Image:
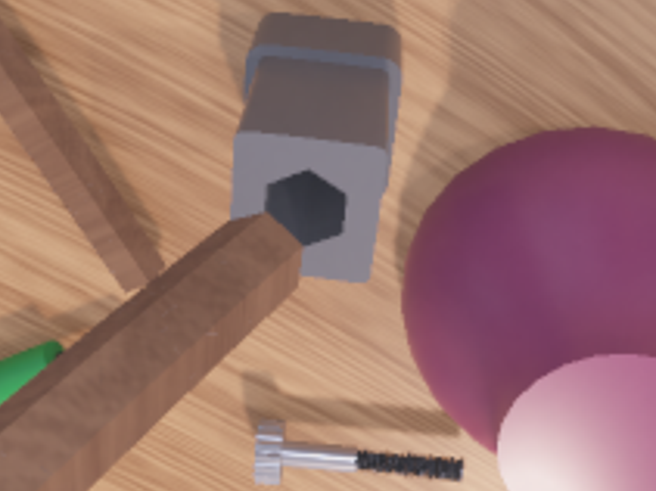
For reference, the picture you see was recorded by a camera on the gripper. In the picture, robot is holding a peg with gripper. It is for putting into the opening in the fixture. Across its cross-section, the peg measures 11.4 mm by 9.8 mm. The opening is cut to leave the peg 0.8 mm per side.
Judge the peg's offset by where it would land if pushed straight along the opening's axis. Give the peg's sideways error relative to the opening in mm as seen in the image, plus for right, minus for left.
-4 mm

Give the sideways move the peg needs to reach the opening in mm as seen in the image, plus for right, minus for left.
+4 mm

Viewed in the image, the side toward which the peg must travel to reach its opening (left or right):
Right

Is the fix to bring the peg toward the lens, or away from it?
Away from the lens, 9 mm.

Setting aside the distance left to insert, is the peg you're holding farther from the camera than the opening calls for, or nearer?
Nearer

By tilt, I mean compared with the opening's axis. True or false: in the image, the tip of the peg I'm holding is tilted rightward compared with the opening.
True

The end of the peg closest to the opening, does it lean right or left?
It leans right.

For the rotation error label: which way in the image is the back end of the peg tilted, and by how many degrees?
Left, 22.0°
